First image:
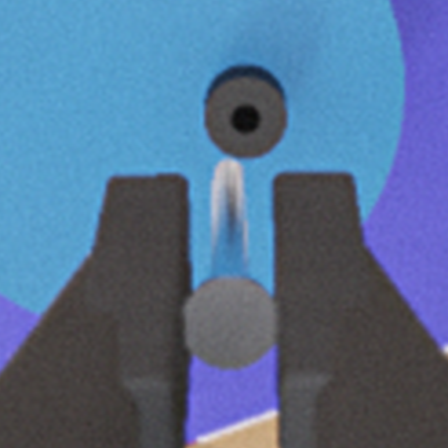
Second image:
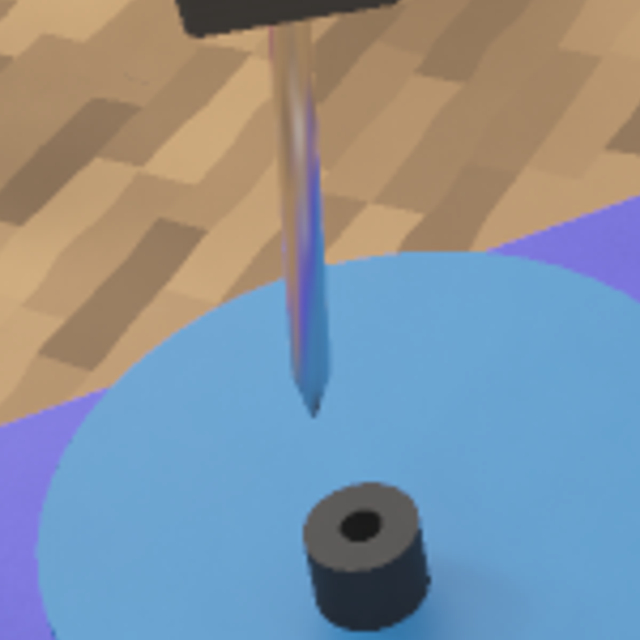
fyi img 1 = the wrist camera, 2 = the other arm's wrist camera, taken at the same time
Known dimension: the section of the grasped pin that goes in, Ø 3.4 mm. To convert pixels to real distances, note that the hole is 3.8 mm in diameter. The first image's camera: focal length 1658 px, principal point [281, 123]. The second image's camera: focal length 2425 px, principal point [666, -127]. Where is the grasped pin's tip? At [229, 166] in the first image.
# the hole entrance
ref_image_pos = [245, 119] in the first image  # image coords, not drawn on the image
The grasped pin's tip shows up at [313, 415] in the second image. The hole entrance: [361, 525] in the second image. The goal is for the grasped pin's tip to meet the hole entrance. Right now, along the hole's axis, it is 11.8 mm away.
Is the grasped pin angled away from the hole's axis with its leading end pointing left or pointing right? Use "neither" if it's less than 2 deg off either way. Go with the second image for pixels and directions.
Left
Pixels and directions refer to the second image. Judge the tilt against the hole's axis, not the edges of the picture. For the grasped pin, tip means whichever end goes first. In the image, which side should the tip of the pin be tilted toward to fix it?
Right
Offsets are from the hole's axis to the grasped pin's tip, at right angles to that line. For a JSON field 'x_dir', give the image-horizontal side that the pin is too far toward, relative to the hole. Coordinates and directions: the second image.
left
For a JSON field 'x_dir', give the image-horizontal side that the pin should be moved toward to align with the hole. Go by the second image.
right
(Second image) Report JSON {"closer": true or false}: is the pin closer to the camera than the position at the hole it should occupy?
{"closer": false}
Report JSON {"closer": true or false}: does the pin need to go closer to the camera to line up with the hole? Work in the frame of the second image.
{"closer": true}
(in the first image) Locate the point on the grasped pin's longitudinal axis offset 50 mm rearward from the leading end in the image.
[229, 273]
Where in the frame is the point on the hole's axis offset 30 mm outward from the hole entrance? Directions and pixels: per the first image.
[247, 191]
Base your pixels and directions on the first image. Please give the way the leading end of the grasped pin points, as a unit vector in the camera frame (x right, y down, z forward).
[-0.03, -0.16, 0.99]
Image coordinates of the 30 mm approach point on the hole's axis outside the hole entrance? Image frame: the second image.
[312, 267]
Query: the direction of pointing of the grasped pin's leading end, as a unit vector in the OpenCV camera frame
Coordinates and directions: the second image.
[-0.03, 0.85, 0.52]
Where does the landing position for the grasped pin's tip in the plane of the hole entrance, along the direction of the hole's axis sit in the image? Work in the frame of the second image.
[332, 512]
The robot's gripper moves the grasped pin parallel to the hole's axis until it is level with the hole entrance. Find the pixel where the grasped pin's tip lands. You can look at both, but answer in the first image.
[229, 139]
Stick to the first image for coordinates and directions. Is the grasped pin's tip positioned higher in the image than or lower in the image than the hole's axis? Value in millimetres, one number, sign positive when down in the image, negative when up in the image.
2.6
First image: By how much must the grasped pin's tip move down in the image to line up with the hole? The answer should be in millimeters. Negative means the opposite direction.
-2.6
